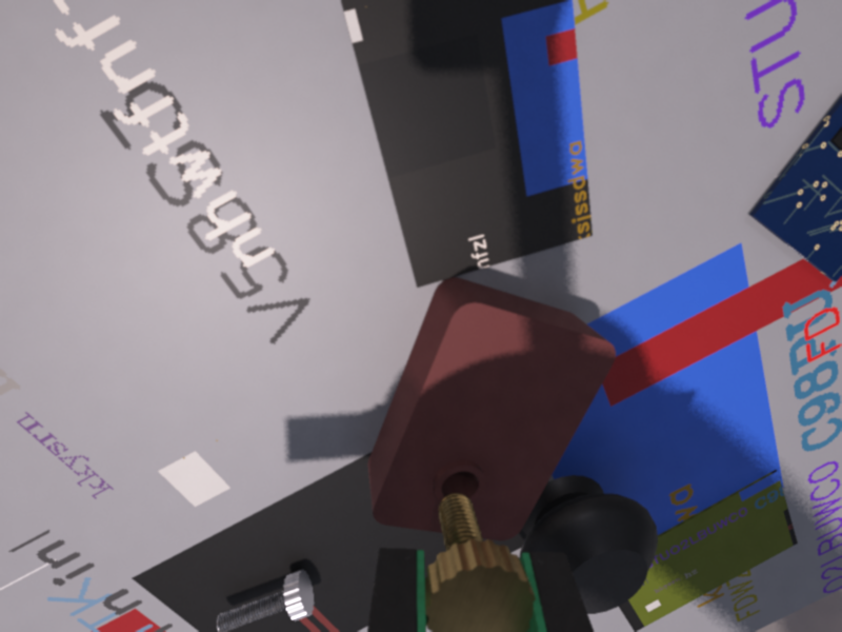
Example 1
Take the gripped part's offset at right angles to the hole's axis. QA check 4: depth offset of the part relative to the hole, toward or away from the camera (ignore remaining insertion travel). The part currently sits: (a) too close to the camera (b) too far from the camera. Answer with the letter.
b
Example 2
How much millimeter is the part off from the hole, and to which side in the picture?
3.4 mm to the left
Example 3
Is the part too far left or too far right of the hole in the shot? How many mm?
Left, 3.4 mm
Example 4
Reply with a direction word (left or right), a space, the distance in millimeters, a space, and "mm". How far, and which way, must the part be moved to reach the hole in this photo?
right 3.4 mm
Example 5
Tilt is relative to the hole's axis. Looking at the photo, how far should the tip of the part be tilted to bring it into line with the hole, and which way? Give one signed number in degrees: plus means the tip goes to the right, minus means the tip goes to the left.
-2°
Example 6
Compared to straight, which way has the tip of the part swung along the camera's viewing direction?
Away from the camera
